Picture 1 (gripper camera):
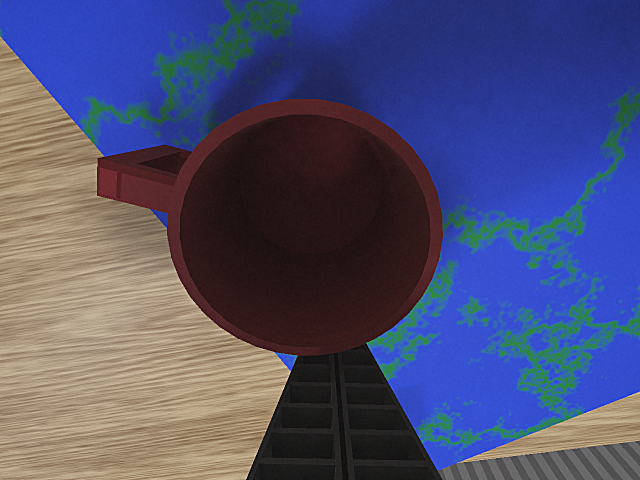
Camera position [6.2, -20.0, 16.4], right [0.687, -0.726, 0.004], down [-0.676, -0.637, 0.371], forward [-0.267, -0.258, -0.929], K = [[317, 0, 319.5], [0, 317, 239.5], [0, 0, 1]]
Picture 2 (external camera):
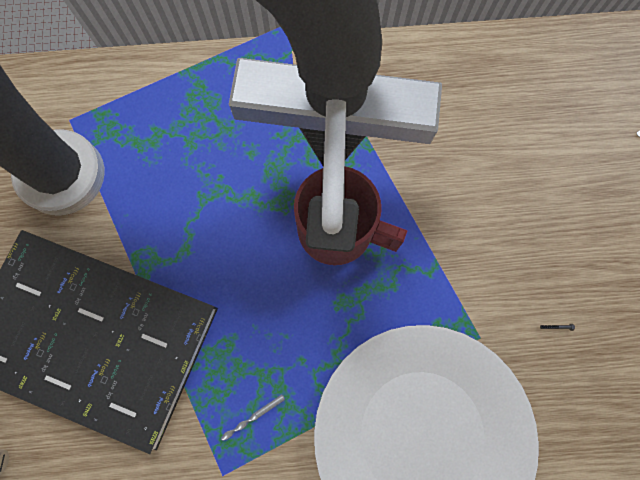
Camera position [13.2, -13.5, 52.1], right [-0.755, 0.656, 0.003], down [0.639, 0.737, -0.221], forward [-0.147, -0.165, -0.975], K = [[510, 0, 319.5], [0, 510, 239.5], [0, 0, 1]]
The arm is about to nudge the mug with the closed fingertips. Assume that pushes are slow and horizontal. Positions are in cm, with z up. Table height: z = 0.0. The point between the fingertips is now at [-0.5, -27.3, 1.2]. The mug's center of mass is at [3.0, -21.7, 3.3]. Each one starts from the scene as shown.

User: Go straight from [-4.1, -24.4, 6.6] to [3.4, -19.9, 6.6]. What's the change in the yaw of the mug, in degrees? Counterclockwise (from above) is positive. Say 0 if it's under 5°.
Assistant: -27

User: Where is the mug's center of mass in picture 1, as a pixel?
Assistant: [296, 201]

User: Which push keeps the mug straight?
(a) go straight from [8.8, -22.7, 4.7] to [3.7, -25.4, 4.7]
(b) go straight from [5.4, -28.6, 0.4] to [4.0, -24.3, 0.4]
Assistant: (b)

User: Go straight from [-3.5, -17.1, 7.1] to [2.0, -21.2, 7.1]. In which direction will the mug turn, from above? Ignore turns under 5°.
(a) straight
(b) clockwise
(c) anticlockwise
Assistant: a

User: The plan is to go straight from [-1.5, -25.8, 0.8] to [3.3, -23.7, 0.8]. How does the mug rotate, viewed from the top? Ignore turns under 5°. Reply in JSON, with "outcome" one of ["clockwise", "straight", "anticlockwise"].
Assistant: {"outcome": "anticlockwise"}

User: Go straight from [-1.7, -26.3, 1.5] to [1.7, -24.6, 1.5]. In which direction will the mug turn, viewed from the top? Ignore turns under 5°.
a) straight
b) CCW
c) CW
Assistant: b

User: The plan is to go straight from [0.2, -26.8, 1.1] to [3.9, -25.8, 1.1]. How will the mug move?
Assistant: It slides, and turns counterclockwise by about 25° (seen from above).
